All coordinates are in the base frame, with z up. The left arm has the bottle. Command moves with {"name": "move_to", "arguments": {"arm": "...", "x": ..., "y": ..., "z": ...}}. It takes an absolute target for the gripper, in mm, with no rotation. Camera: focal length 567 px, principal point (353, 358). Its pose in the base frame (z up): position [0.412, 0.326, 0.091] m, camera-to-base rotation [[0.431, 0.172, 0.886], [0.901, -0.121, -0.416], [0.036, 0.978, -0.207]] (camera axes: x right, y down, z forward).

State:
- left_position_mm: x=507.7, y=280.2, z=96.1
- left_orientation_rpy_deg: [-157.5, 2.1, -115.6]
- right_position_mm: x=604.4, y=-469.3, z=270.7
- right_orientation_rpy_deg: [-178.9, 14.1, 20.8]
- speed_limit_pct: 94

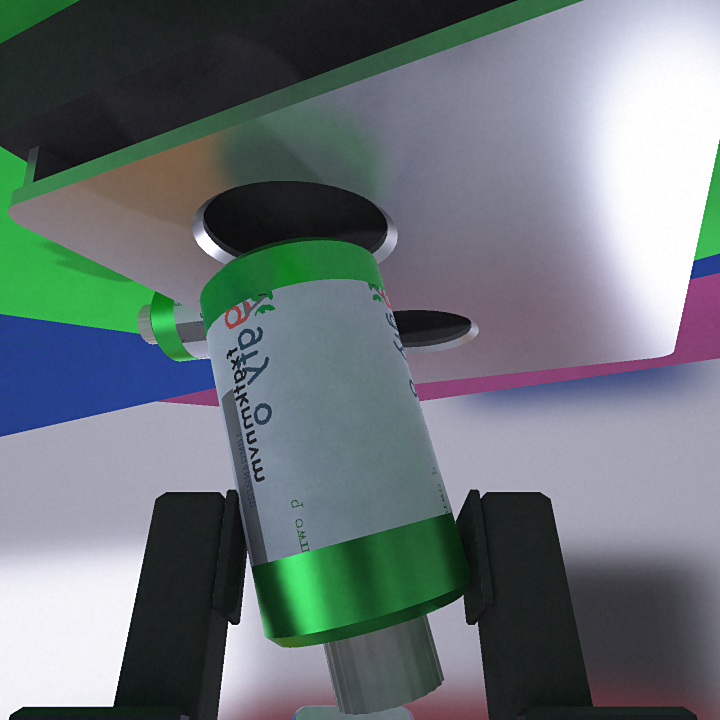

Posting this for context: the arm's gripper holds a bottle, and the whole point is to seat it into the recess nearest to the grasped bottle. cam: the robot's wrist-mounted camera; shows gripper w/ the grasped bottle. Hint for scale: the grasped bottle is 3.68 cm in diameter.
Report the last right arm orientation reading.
[-178.9, 14.1, 20.8]
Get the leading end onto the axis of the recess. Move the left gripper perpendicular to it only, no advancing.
{"name": "move_to", "arguments": {"arm": "left", "x": 509.6, "y": 280.5, "z": 96.3}}
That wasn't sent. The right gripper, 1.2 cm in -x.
{"name": "move_to", "arguments": {"arm": "right", "x": 592.4, "y": -469.3, "z": 270.7}}
